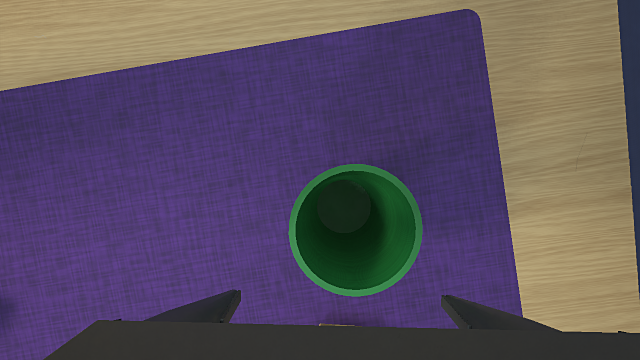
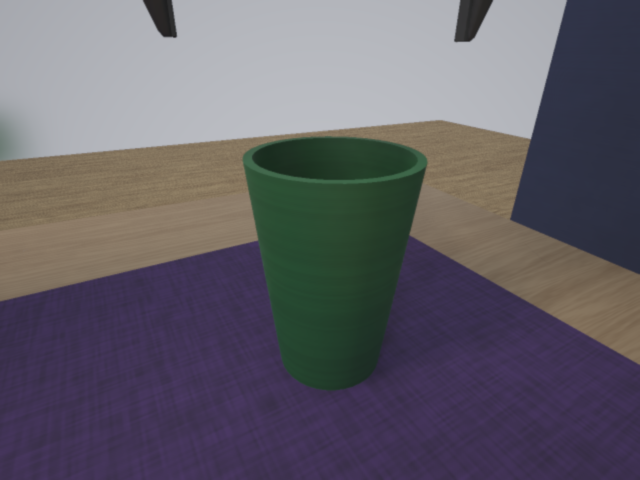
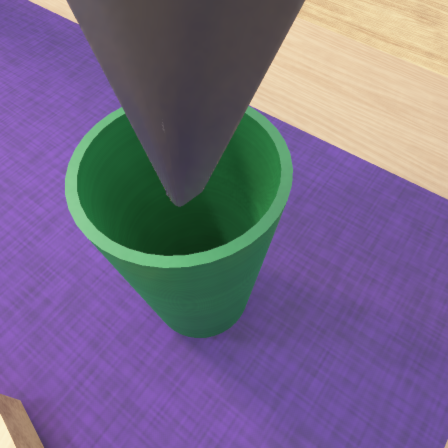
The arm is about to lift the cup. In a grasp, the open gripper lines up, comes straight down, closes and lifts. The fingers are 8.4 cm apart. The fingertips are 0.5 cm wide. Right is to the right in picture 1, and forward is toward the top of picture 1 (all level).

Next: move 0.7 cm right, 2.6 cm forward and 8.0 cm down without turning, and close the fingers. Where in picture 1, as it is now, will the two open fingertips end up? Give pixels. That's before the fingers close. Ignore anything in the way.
(279, 208) and (412, 211)

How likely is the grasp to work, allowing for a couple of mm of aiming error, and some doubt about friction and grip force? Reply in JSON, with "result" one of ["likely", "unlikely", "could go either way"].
{"result": "likely"}

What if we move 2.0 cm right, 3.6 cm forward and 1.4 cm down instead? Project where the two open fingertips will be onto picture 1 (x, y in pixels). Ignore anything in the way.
(289, 206) and (475, 210)
